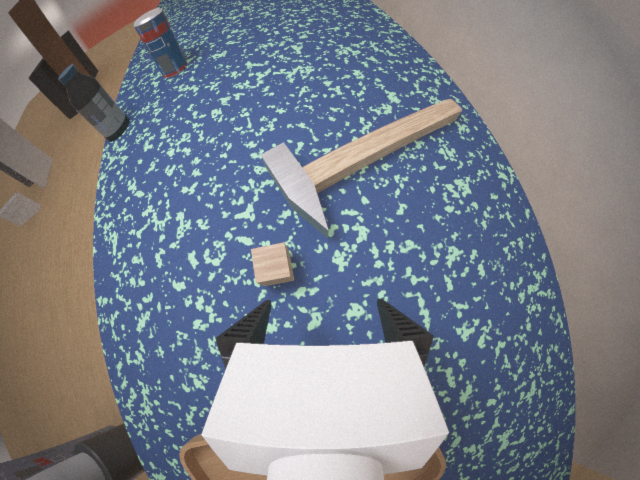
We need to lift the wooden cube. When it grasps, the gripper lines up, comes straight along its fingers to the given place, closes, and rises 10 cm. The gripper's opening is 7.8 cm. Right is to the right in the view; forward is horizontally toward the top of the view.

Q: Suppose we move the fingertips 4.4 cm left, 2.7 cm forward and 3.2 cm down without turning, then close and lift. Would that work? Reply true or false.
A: true
